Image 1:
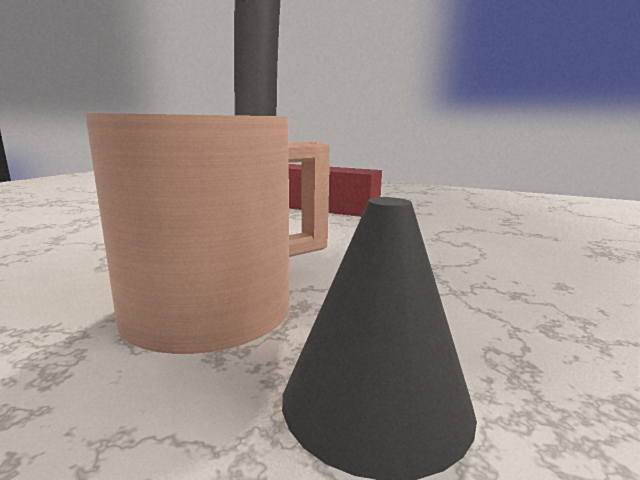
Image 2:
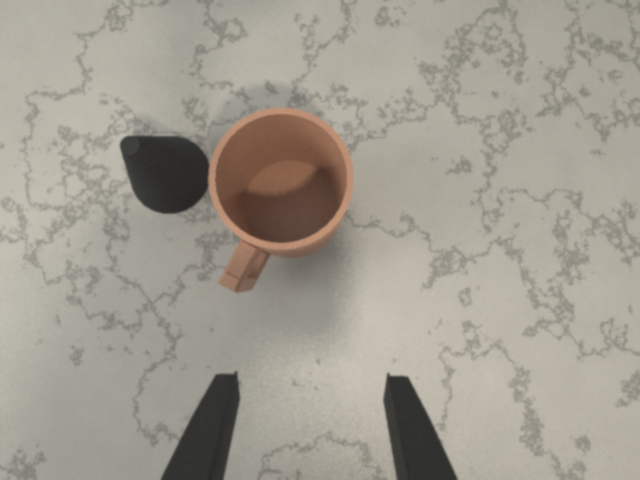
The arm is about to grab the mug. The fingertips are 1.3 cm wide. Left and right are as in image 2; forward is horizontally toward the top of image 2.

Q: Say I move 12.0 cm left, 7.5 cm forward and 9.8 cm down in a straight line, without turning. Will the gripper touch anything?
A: No.
